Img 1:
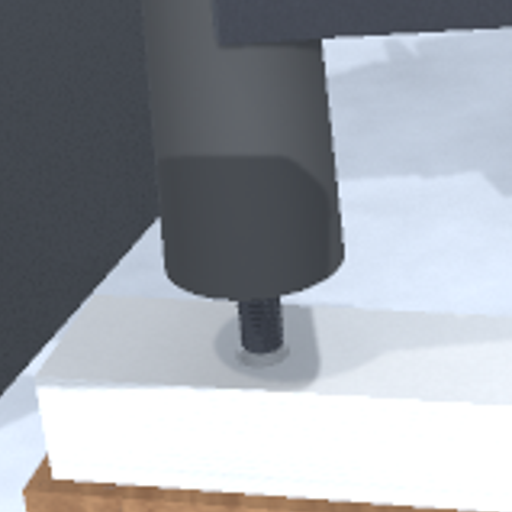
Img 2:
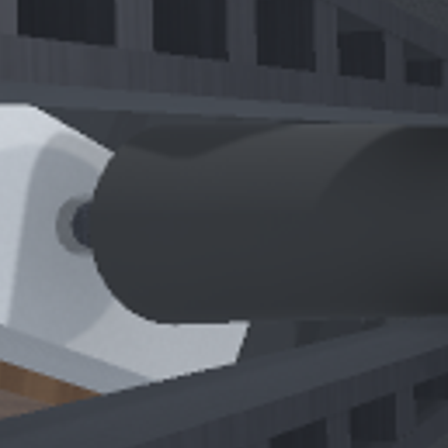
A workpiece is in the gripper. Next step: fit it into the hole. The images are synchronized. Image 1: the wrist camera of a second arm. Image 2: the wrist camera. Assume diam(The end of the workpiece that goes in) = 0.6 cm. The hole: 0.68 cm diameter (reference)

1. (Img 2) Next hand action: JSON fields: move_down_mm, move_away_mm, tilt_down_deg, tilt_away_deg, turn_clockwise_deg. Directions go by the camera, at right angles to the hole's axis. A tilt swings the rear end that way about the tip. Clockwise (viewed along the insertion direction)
{"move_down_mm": 0.1, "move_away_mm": 0.3, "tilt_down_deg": 0, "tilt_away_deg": 0, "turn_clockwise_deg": 0}
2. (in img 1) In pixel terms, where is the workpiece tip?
[263, 344]
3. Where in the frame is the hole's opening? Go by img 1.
[262, 353]
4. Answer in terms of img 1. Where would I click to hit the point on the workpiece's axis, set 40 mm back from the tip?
[235, 60]
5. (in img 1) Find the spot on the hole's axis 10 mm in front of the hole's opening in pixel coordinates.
[255, 288]
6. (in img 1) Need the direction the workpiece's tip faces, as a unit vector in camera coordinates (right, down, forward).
[0.05, 0.85, 0.53]
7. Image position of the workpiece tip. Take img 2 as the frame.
[93, 224]
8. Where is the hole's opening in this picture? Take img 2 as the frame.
[85, 225]
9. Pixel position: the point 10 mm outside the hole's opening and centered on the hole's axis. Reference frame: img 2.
[154, 224]
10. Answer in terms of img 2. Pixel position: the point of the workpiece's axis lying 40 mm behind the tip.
[384, 220]
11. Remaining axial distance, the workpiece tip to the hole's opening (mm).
1.4 mm
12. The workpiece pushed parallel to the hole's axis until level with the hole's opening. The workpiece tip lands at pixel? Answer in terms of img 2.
[83, 224]
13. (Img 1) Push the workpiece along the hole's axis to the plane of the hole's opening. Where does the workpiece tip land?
[264, 353]
